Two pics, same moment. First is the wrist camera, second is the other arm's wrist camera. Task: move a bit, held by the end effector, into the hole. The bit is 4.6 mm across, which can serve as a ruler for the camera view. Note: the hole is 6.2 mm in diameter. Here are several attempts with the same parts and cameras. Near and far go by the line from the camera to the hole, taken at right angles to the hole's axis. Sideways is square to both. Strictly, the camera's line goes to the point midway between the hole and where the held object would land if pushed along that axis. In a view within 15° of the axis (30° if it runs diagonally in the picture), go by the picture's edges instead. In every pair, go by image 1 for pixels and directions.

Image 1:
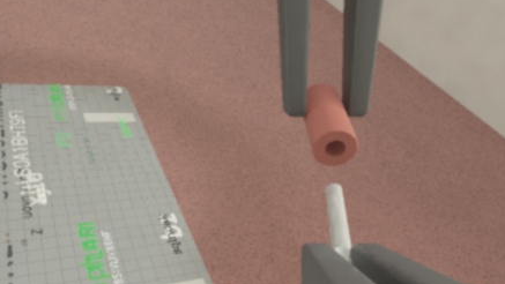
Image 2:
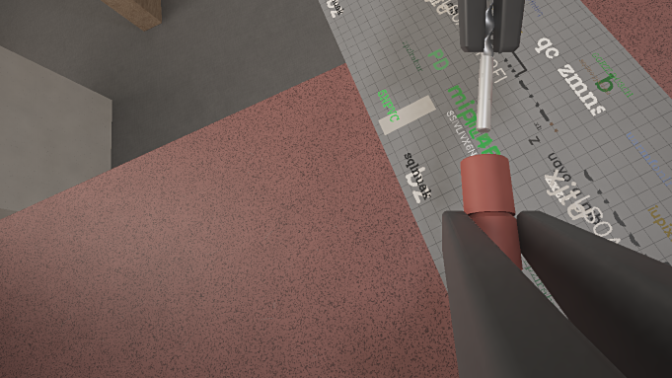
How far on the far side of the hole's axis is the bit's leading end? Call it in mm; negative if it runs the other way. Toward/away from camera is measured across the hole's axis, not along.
+5
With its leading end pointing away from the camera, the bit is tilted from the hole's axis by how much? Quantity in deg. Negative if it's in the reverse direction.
+8
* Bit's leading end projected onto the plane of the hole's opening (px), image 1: (326, 164)

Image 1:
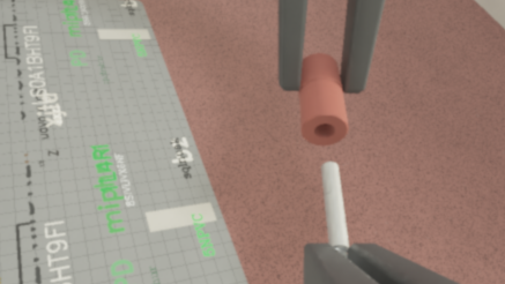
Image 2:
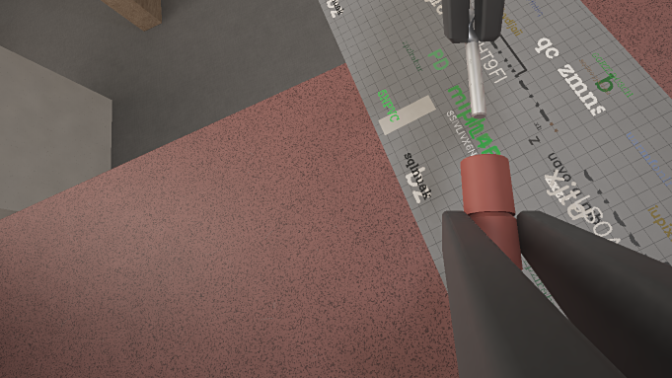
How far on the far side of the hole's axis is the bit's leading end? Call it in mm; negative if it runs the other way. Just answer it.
0
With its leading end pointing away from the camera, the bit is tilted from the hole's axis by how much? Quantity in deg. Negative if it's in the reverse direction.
0
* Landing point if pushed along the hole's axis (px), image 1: (325, 130)

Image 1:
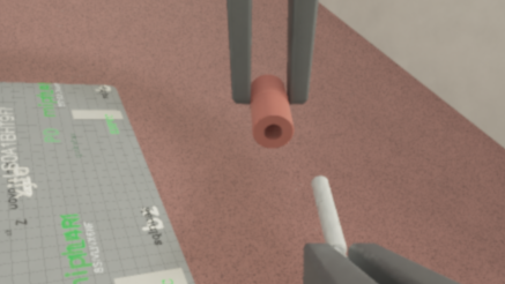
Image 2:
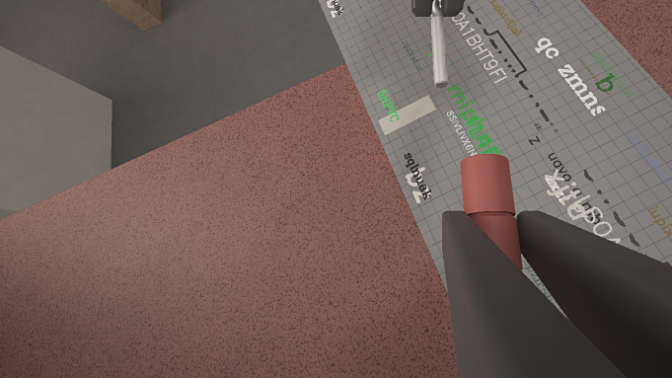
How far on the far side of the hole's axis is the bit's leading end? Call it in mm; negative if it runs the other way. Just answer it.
+3
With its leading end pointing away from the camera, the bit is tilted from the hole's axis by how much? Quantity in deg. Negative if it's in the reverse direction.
0
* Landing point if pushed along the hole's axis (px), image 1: (306, 133)

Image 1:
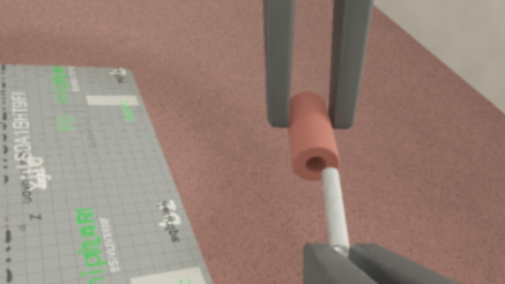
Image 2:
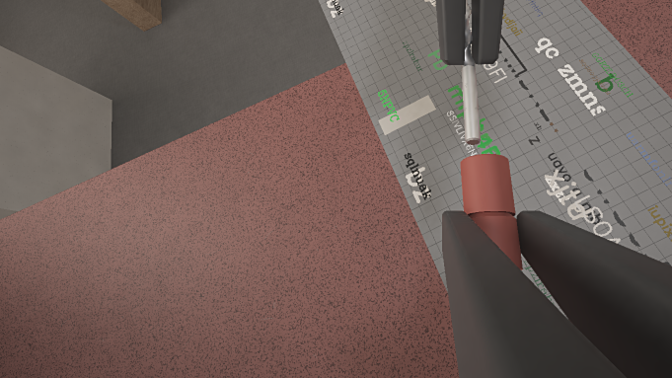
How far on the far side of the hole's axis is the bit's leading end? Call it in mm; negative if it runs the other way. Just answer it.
-1
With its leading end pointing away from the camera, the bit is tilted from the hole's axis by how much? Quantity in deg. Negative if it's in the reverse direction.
-3
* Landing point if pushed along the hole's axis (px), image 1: (327, 160)

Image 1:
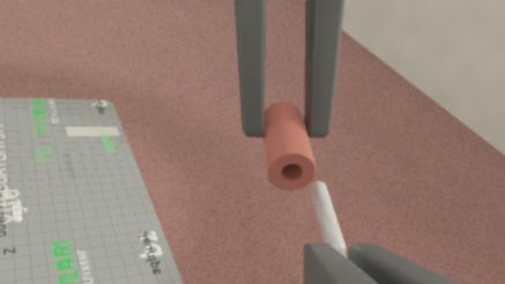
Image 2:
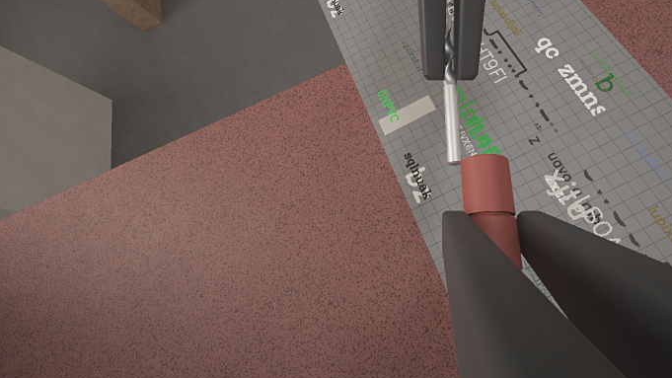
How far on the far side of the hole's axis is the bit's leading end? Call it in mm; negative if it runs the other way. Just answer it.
+7
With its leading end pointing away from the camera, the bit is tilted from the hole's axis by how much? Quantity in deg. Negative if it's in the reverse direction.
+3
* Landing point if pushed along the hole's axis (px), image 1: (317, 185)
